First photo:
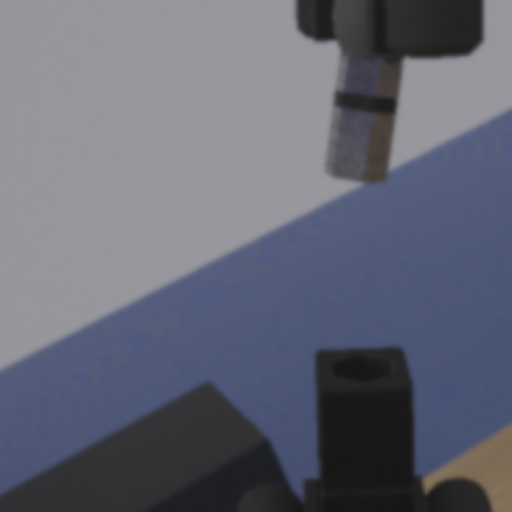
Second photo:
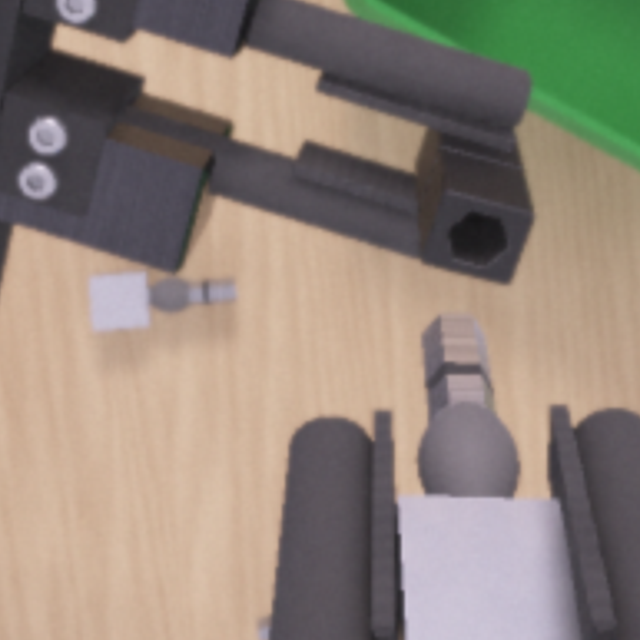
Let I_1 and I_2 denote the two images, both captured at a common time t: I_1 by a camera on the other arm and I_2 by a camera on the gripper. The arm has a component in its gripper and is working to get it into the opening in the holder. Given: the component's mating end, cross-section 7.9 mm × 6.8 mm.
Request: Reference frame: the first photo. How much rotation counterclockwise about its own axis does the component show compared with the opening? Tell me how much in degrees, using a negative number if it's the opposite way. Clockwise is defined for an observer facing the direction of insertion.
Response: 11

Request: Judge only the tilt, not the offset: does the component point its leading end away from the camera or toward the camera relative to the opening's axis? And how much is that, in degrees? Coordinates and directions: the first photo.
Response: toward, 5 degrees

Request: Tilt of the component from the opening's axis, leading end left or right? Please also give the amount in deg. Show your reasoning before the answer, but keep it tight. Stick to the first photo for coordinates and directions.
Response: Leading end at (354, 177)
10 mm back along its center line: (366, 96)
If it were straight, that would be at (353, 96)
The difference has a component of 13.2 px right
At about 8.35 px/mm, that's 13.2 / 8.35 = 1.6 mm
Its tail end leans asin(1.6 / 10) = 9° that way, so its leading end points left
=> left, 9 degrees

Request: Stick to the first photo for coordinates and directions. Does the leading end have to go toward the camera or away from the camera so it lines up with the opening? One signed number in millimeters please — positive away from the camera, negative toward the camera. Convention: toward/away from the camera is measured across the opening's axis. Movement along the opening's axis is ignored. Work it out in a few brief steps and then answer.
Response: The first photo: leading end at (354, 177), opening at (361, 366)
The second photo: leading end at (452, 333), opening at (477, 240)
Let g be the gap along the axis, d the offset away from the first photo's camera, and s the offset to the right in the first photo
s ≈ -0.3 mm
In the first photo it looks 22.6 mm out along the axis: 0.92 g + 0.4 d = 22.6
In the second photo it looks -4.6 mm across the axis (right is positive): 0.89 d - 0.47 s = -4.6
Solving: g = 26.9 mm, d = -5.3 mm
=> 5.3
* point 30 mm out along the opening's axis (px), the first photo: (356, 144)
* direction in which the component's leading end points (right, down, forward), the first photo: [-0.13, 0.98, 0.13]
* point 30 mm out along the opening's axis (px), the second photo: (495, 362)
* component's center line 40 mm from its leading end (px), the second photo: (488, 631)
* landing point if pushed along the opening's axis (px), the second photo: (443, 227)
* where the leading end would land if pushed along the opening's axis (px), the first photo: (359, 383)

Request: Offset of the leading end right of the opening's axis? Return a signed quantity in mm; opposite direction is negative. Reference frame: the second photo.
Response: -4.6
